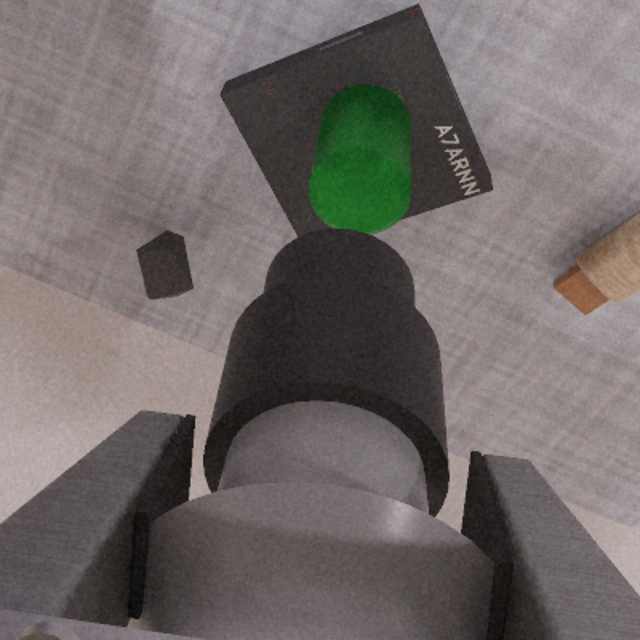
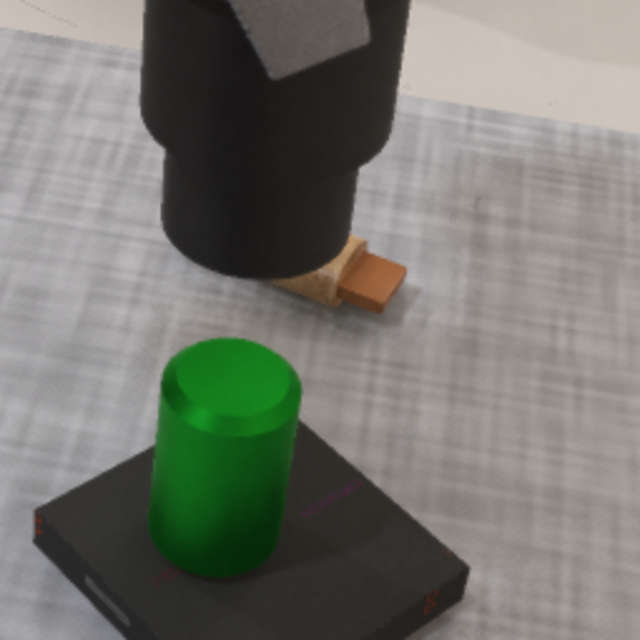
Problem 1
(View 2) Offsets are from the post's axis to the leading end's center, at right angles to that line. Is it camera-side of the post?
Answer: Yes.
